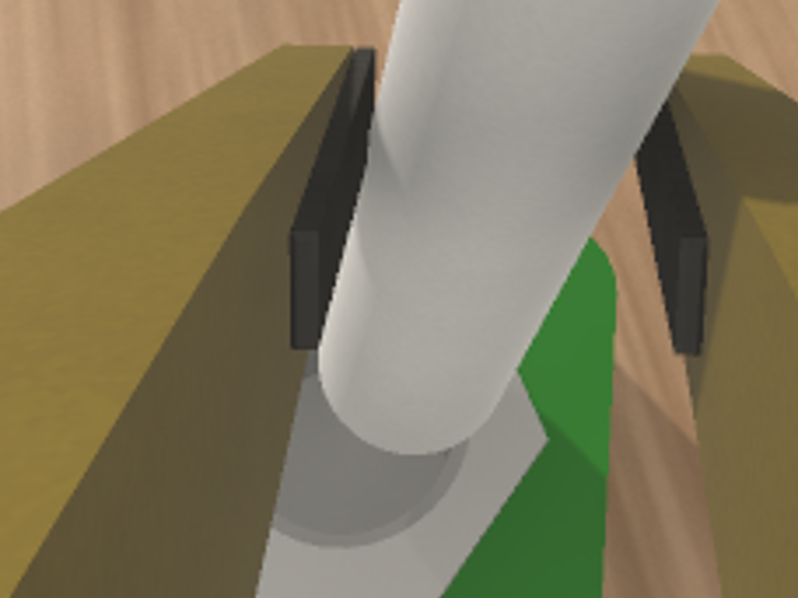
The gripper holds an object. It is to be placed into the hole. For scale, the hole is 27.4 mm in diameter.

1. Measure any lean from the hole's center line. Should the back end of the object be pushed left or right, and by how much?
Left, 5°
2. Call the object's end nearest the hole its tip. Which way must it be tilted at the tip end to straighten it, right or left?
right
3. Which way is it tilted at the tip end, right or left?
left
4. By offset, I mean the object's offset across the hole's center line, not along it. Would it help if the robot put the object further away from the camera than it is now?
No
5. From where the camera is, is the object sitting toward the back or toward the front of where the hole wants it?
back
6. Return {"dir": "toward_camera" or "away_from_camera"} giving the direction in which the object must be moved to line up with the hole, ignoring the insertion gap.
{"dir": "toward_camera"}
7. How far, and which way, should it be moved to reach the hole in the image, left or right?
7.5 mm left
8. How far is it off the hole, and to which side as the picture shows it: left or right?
7.5 mm to the right
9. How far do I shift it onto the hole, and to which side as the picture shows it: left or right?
7.5 mm to the left
